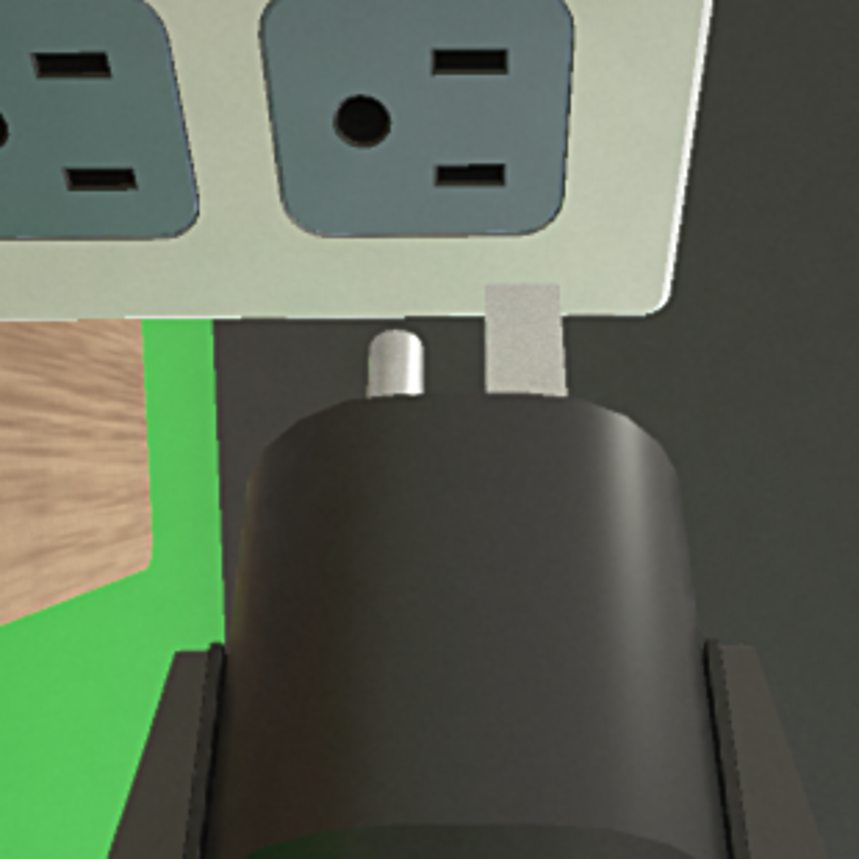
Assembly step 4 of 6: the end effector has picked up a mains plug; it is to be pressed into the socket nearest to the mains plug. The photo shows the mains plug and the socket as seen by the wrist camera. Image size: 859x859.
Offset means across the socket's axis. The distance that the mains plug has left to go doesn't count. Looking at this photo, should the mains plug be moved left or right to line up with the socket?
It should be moved left.
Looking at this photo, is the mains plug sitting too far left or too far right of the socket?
It's sitting too far right.
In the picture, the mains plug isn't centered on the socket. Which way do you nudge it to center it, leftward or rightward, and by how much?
Leftward, 4.2 mm
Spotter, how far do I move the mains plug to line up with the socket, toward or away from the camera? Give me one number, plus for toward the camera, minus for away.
+1.1 mm
